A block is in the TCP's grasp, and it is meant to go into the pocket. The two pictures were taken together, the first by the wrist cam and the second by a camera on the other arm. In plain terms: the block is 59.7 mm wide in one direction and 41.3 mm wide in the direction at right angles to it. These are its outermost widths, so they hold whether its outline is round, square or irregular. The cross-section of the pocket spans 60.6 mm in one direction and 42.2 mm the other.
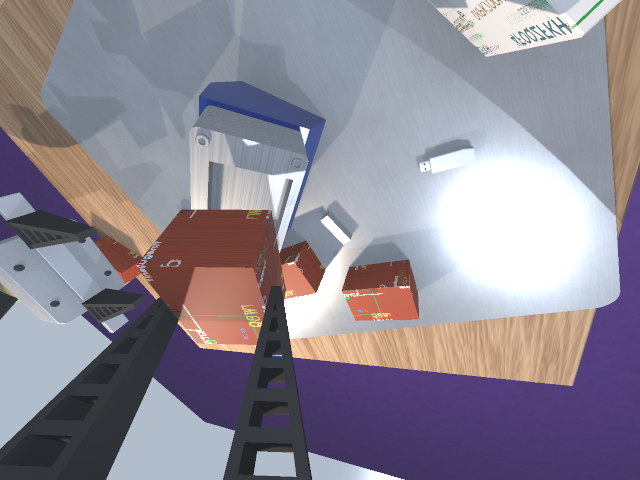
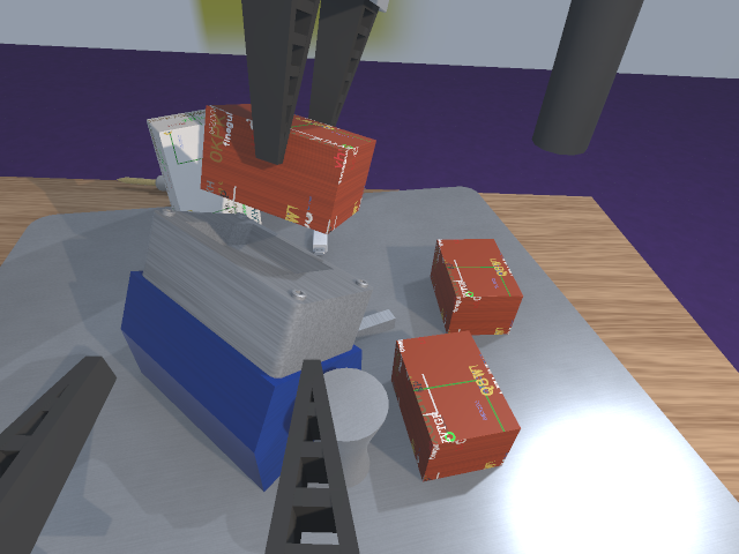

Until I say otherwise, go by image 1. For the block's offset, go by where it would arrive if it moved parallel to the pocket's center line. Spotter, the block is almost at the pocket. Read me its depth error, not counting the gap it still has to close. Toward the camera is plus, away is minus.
-6.6 mm
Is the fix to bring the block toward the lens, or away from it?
Toward the lens, 6.6 mm.
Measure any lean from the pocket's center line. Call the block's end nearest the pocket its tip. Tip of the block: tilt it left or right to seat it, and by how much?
Left by 10°
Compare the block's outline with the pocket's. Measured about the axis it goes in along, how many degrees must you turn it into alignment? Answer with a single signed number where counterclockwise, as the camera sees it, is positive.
-20 degrees
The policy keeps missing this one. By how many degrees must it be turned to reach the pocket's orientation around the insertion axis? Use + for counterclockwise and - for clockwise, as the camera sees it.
-20°
